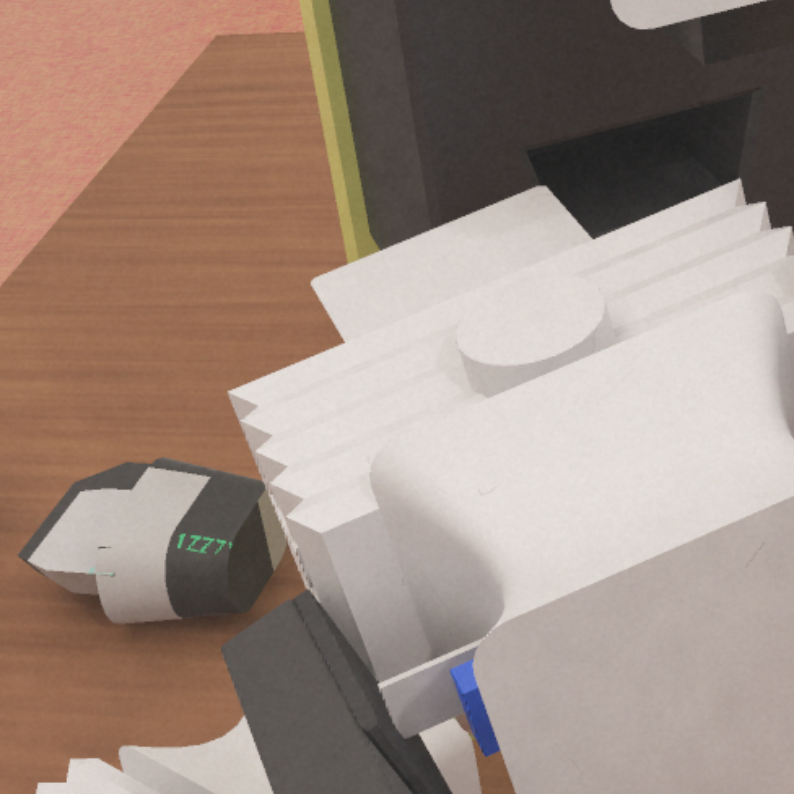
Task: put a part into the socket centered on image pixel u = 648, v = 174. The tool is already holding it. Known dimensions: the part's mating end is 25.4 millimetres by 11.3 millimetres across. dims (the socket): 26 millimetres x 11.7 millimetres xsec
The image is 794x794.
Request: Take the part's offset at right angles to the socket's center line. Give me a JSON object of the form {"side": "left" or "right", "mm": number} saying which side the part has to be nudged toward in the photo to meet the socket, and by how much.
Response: {"side": "right", "mm": 27.3}
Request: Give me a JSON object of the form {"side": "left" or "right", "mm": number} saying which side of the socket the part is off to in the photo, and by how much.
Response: {"side": "left", "mm": 27.3}
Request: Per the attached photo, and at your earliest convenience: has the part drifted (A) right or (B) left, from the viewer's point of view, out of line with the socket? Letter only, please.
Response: B
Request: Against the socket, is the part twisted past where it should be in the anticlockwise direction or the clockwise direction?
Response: anticlockwise
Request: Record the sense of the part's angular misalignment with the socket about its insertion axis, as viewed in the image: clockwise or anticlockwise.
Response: anticlockwise
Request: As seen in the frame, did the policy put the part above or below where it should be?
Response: Below
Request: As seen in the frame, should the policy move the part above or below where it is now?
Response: Above
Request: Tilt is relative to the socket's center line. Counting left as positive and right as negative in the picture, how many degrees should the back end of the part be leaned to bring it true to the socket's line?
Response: 2°
